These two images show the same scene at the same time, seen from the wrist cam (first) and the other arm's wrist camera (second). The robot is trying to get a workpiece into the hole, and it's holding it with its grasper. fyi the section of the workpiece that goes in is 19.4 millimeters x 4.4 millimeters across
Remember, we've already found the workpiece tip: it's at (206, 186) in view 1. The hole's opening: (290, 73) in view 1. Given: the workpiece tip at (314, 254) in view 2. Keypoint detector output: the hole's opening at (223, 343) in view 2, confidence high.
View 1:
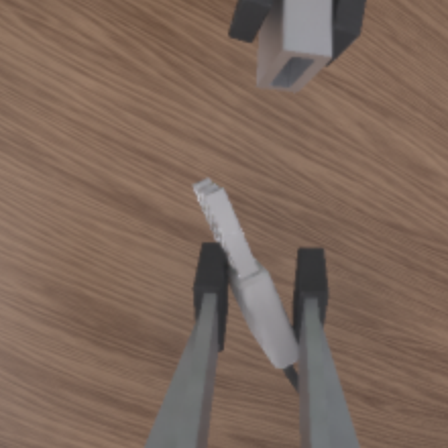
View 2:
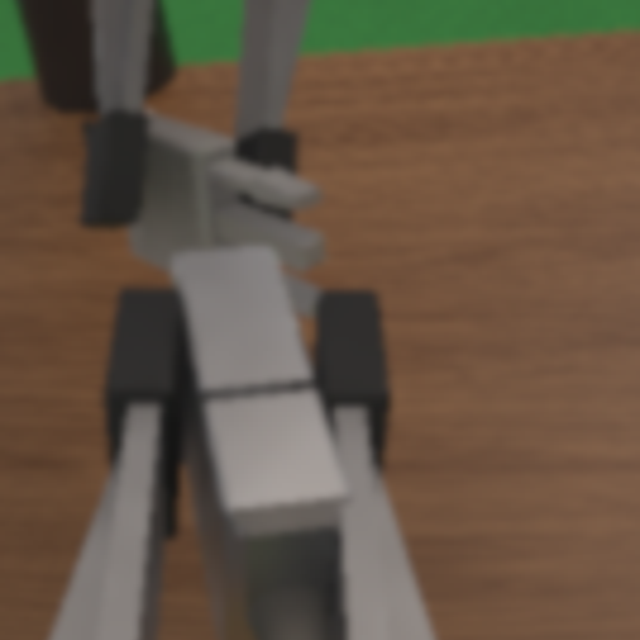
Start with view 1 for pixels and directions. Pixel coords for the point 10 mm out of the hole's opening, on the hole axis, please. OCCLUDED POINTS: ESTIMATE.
(289, 117)

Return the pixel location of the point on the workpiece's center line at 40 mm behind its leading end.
(272, 334)

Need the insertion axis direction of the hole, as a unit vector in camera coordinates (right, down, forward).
[0.04, -0.98, 0.19]

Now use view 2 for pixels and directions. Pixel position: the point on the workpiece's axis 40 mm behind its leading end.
(148, 187)

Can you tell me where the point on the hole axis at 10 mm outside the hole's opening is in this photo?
(210, 287)

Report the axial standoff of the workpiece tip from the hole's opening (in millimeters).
25 mm

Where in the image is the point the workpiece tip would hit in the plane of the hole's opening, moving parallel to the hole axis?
(360, 382)

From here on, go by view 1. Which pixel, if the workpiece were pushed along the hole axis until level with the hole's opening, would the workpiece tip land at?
(214, 76)

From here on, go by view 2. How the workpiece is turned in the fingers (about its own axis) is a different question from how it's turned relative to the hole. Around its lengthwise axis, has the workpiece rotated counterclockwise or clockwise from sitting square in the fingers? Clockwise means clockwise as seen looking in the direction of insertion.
Clockwise

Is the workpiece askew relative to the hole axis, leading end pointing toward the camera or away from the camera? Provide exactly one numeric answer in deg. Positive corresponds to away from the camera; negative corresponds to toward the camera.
-9

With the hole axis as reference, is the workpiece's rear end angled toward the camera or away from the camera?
Away

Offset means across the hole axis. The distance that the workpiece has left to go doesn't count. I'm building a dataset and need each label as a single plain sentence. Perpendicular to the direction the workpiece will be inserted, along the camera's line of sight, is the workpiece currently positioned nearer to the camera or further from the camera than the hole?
It is positioned further from the camera.

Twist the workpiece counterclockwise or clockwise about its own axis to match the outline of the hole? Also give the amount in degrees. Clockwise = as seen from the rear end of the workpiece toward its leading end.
Counterclockwise, 2°

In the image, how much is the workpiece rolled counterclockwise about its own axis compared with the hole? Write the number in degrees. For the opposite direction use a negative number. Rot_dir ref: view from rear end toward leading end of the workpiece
-2

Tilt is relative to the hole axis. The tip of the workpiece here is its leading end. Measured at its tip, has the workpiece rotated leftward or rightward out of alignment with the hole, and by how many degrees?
Rightward, 31°

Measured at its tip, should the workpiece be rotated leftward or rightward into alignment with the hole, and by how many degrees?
Leftward, 31°

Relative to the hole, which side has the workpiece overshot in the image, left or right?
Right

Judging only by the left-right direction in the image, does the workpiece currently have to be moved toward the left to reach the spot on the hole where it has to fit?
Yes
